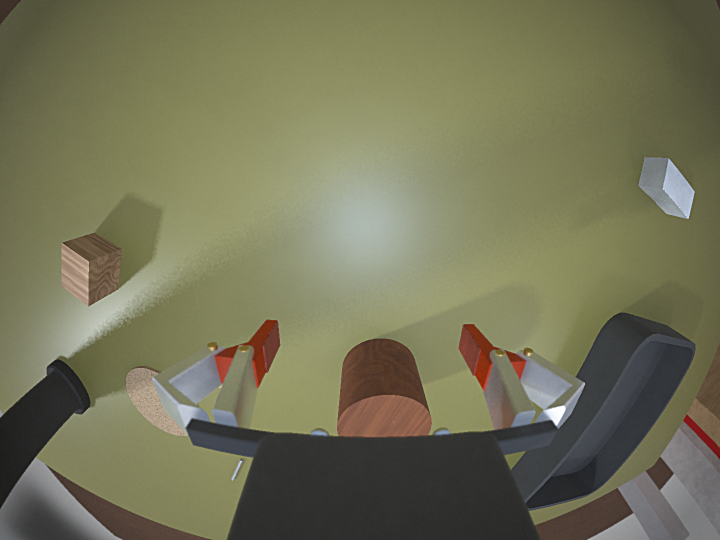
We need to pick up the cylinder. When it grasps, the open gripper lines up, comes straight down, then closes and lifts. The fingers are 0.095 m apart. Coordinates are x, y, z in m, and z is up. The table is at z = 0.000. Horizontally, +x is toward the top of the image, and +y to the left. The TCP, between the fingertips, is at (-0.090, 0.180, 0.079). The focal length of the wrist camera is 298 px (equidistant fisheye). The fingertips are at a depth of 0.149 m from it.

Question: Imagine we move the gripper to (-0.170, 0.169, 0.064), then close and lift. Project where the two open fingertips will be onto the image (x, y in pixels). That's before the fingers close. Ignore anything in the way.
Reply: (314, 420) and (449, 420)

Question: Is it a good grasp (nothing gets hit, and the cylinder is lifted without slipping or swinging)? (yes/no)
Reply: yes

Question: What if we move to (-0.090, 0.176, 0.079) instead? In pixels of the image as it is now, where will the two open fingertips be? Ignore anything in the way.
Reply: (286, 333) and (467, 336)

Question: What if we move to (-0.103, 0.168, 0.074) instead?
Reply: (305, 348) and (473, 350)
